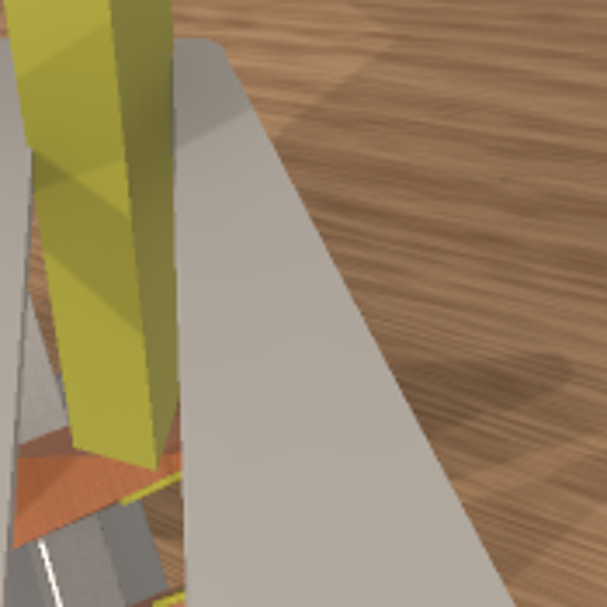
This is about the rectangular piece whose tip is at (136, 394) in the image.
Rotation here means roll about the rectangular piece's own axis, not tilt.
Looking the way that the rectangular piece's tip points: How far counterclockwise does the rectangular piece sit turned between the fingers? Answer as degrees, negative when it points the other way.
-18
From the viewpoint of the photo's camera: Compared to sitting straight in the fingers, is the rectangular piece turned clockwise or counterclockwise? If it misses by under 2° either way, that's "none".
Clockwise
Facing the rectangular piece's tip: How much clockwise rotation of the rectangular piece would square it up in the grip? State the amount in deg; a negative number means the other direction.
18
